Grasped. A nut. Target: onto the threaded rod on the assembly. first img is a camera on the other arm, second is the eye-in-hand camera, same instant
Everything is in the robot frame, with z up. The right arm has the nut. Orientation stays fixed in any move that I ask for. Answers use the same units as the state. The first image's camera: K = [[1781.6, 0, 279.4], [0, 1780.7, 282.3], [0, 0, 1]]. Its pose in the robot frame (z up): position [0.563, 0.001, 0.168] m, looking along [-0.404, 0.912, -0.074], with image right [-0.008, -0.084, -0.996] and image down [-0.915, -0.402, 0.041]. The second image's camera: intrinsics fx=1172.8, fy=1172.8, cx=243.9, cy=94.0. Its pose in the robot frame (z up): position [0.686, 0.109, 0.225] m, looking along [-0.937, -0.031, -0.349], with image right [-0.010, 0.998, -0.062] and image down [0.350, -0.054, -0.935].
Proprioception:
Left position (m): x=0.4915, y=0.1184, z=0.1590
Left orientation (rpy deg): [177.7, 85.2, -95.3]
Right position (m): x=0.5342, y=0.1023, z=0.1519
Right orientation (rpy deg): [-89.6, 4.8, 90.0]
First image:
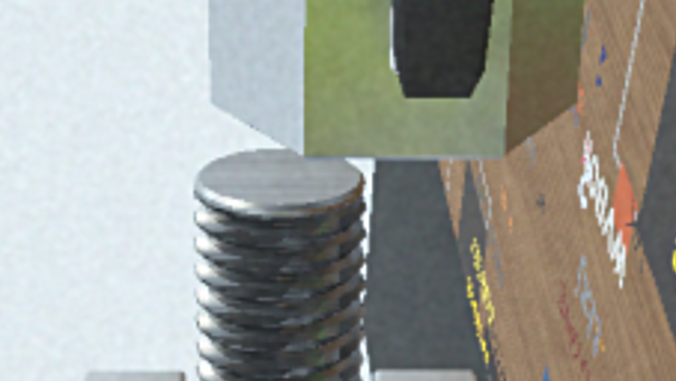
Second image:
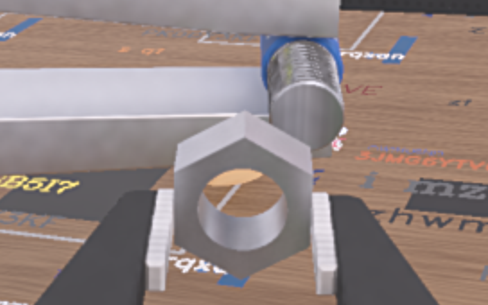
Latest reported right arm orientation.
[-89.6, 4.8, 90.0]
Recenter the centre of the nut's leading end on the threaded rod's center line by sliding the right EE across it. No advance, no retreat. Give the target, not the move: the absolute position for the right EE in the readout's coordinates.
x=0.5342, y=0.1123, z=0.1580
